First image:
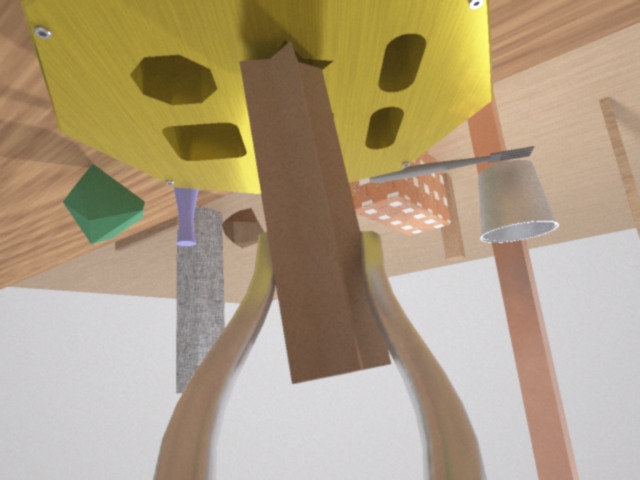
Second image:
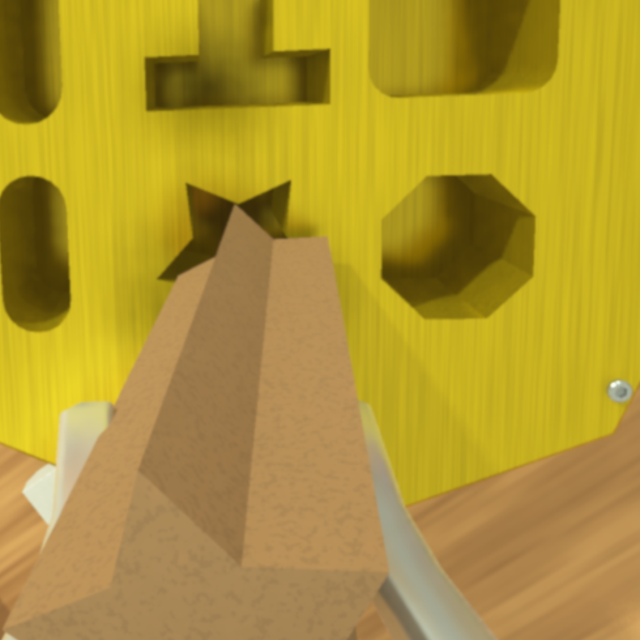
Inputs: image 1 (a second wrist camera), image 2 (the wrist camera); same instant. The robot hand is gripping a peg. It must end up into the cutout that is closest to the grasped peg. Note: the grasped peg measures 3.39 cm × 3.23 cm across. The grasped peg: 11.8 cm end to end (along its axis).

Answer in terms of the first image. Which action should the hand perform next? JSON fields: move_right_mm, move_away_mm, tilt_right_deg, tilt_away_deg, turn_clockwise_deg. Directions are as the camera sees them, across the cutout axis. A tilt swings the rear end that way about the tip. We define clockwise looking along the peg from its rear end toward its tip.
{"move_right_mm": 4.1, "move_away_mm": 5.5, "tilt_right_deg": -6, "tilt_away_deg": 3, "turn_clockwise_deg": -20}
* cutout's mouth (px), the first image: [288, 73]
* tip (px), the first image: [278, 74]
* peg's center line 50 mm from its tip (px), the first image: [300, 185]
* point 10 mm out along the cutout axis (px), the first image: [290, 94]
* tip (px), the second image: [258, 279]
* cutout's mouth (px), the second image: [239, 251]
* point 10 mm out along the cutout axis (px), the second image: [241, 260]
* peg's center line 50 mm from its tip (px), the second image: [246, 363]
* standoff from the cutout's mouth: 4.3 mm
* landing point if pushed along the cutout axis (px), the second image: [256, 275]
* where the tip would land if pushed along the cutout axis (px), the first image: [278, 65]
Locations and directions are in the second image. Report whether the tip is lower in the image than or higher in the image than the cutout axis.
lower
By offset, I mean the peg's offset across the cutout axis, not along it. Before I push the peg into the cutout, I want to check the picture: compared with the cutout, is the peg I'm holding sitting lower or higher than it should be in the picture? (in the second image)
lower
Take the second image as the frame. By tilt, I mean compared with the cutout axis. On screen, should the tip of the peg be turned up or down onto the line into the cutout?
down
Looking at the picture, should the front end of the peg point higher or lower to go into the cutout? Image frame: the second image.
lower
